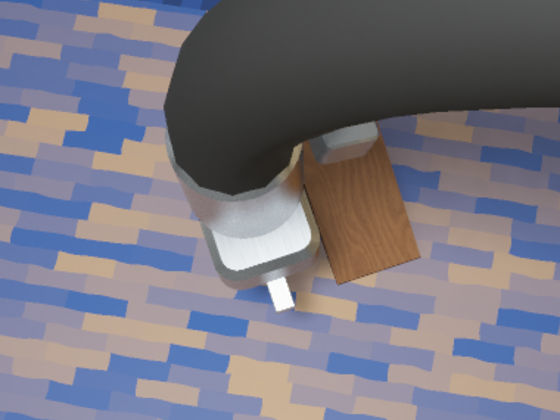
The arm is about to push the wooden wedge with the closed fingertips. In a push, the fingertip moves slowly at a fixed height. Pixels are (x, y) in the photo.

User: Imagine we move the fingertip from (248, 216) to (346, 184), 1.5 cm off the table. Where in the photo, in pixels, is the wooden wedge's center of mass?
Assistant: (350, 186)

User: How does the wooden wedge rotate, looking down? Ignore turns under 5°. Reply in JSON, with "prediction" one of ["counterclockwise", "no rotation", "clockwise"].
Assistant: {"prediction": "no rotation"}
